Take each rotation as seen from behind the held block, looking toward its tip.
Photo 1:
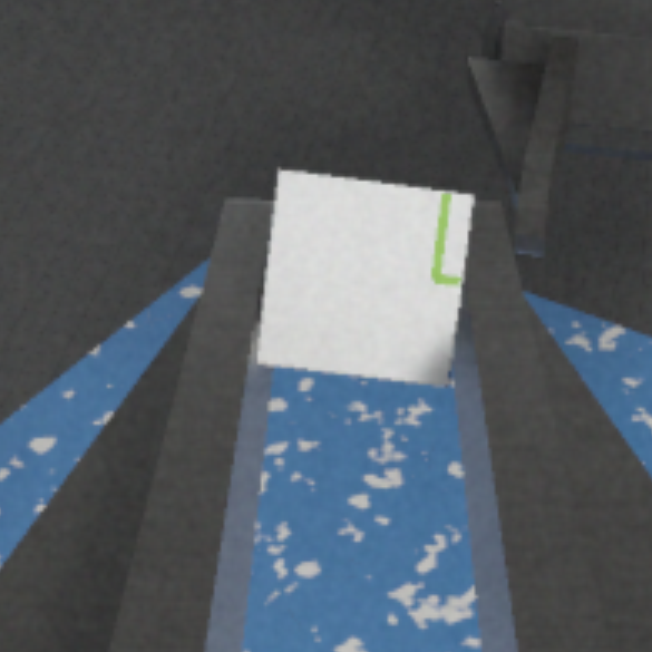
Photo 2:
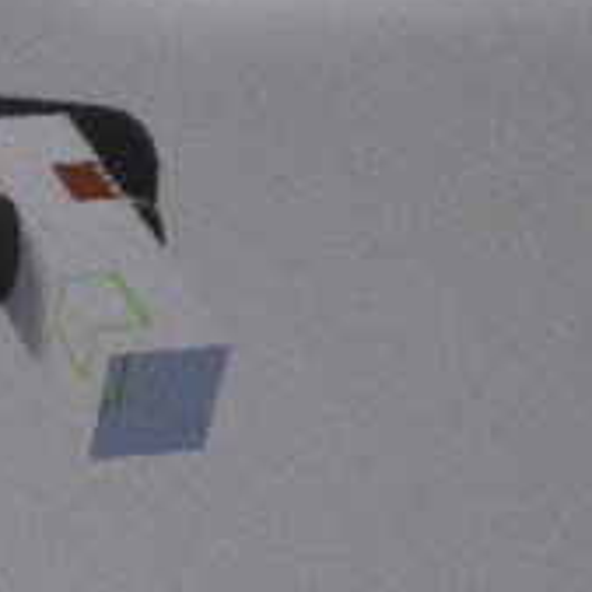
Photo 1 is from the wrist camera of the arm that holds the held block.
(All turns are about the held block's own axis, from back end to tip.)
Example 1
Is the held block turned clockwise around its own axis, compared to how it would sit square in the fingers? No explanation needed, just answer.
yes
